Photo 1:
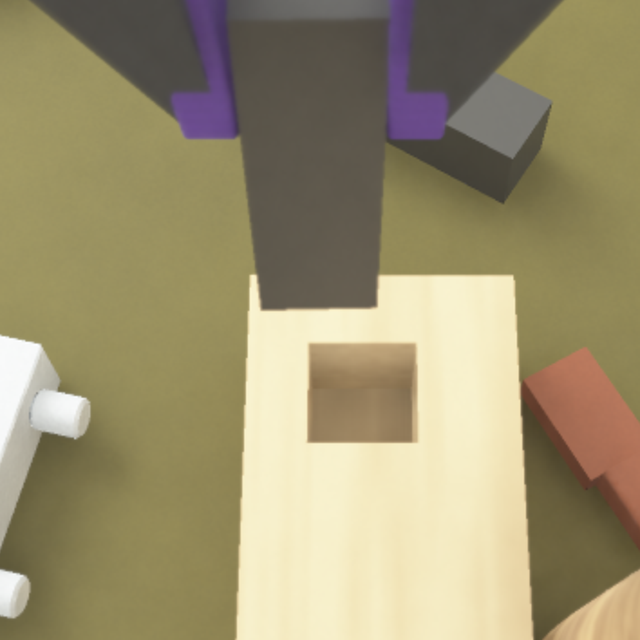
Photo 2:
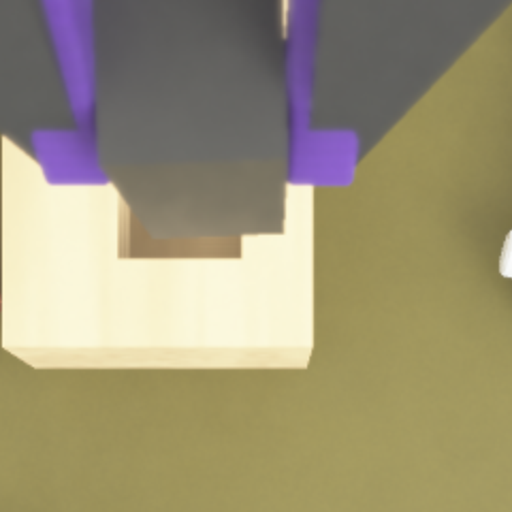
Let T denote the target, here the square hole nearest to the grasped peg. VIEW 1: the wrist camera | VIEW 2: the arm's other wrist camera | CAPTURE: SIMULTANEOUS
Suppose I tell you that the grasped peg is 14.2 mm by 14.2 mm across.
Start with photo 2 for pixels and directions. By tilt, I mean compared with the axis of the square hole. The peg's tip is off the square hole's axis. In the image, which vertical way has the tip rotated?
Up
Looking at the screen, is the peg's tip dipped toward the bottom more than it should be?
No
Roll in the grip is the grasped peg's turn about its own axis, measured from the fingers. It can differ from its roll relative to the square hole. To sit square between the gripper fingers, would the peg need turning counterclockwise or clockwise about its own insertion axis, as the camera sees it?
Clockwise
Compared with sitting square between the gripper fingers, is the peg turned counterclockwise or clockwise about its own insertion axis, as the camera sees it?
Counterclockwise
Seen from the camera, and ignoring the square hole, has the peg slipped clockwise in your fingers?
No
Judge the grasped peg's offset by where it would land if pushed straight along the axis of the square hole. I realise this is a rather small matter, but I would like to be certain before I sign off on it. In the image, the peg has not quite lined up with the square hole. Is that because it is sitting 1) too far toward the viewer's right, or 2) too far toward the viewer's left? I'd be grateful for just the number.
1
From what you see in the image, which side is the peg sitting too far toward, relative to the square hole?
The right
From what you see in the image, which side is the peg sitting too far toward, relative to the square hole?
The right
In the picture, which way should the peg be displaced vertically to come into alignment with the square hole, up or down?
Up
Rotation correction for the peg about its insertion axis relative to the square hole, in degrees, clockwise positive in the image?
+2
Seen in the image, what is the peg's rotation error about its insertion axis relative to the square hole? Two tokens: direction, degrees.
anticlockwise 2
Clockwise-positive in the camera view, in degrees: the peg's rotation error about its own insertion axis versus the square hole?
-2°
